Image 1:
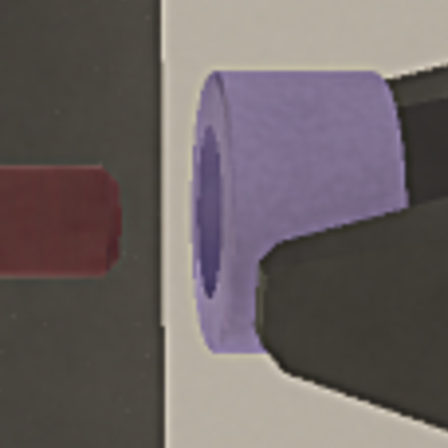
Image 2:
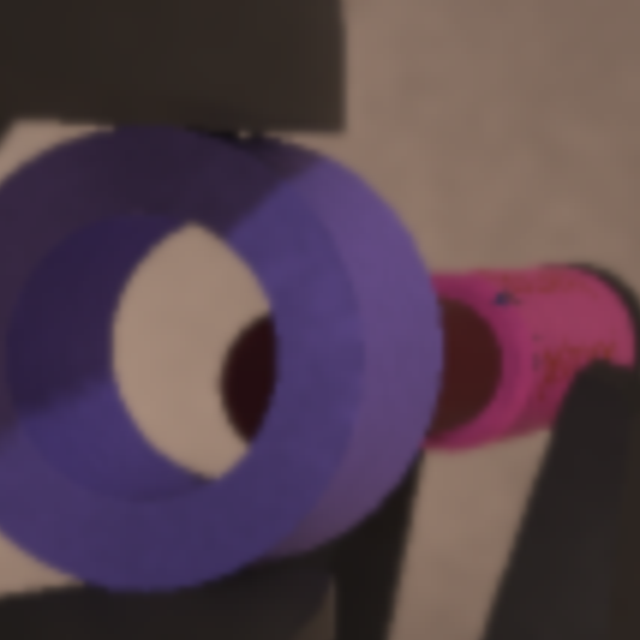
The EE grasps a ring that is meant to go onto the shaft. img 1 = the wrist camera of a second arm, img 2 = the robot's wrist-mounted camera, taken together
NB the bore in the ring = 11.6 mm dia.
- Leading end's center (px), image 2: [238, 347]
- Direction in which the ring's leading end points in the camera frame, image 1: [-1.00, 0.00, -0.02]
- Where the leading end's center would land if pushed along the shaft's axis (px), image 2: [288, 342]
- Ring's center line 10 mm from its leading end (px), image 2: [148, 356]
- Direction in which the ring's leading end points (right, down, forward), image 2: [0.16, 0.01, 0.99]

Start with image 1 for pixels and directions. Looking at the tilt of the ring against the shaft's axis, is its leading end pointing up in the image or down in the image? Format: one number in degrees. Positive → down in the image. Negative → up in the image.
0

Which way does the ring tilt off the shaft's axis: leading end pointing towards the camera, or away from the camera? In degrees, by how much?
0°
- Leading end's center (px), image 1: [209, 211]

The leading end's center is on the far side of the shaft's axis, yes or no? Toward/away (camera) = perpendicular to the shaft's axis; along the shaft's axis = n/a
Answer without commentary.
Yes

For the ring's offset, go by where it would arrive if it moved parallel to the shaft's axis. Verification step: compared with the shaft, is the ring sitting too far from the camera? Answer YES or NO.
YES
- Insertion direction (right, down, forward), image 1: [-1.00, 0.00, -0.01]
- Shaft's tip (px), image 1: [117, 221]
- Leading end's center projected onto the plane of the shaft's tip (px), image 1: [114, 211]
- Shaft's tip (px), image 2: [286, 386]
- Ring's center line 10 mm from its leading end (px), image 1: [359, 212]

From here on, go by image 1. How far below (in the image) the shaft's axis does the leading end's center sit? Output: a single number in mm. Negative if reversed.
-0.7
